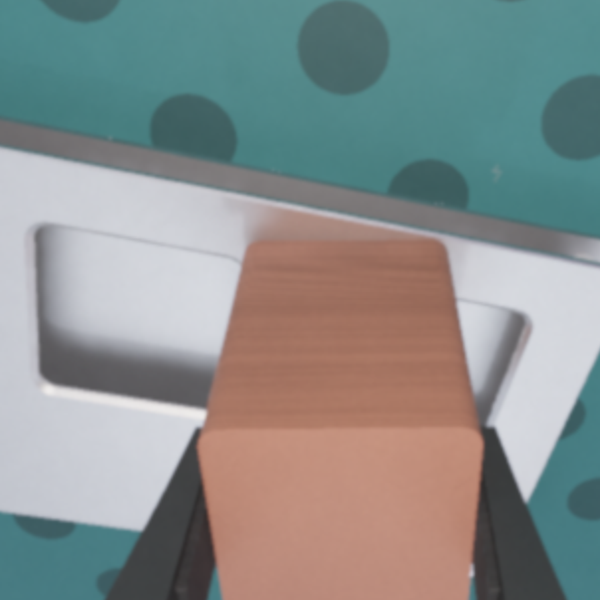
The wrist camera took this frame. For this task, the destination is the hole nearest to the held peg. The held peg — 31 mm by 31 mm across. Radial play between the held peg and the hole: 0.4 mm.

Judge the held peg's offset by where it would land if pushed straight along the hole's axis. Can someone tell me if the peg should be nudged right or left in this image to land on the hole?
It should be nudged right.
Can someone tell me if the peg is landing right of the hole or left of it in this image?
It's landing left of it.
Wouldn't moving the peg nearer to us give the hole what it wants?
No
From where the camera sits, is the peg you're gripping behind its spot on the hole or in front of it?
In front
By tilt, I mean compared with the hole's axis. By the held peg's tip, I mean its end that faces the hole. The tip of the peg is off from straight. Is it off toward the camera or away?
away
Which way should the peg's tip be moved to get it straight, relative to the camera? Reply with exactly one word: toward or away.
toward
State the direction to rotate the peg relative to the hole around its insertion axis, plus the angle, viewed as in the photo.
clockwise, 12°
